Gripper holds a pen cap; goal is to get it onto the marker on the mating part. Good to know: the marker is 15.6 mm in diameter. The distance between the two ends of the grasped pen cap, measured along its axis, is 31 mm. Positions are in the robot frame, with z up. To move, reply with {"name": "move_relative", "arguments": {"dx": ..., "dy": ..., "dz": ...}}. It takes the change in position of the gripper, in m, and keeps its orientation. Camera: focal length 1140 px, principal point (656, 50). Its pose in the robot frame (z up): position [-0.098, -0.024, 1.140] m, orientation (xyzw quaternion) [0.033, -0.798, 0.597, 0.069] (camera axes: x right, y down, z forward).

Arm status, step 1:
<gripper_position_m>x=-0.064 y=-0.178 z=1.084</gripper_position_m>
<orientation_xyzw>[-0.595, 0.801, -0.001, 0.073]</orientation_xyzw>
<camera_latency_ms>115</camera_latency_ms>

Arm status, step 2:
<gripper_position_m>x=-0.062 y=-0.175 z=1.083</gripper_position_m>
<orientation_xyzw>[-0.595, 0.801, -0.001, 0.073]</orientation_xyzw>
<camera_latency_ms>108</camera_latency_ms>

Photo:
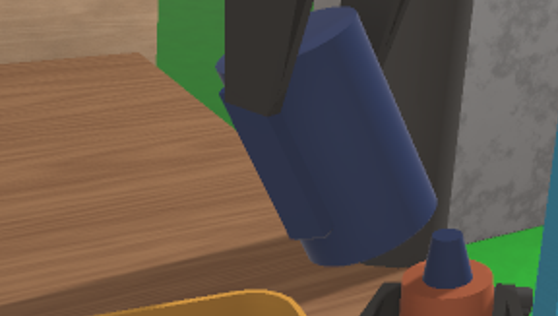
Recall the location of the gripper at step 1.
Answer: x=-0.064 y=-0.178 z=1.084
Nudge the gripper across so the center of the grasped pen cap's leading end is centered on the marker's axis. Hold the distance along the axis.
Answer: {"name": "move_relative", "arguments": {"dx": -0.010, "dy": -0.007, "dz": 0.001}}
